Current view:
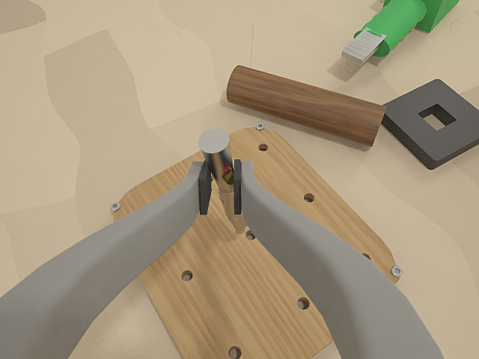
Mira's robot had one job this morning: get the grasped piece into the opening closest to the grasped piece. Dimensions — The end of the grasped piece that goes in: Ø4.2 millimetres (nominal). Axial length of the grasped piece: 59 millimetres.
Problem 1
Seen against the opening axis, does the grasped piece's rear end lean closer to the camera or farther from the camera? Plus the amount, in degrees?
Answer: 0 degrees
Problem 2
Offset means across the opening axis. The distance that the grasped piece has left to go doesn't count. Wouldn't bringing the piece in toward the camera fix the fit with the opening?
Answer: No
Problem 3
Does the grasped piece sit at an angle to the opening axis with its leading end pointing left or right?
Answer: right
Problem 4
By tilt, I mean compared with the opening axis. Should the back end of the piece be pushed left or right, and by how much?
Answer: Right, 5°
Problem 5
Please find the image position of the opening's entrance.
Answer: [251, 234]
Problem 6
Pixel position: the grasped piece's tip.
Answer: [240, 229]
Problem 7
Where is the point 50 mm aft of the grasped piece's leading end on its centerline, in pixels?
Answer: [218, 158]
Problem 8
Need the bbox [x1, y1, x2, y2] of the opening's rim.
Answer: [245, 229, 256, 239]
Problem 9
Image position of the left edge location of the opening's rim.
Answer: [245, 235]
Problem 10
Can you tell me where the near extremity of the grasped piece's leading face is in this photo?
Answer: [240, 234]
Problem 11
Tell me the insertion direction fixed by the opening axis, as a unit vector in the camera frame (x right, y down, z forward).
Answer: [0.05, 0.55, 0.83]
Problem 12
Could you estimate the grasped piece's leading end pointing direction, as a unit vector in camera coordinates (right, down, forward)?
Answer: [0.13, 0.55, 0.83]
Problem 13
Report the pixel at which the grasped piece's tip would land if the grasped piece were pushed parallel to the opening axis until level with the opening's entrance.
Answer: [241, 240]
